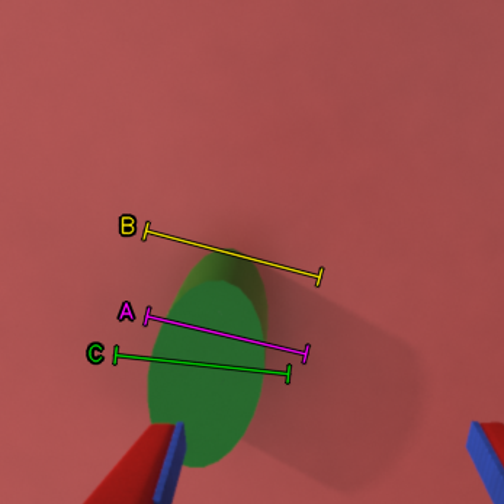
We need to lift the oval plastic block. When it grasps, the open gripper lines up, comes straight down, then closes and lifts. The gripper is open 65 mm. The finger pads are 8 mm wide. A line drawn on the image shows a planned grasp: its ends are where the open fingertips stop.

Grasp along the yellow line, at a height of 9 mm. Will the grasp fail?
Yes.
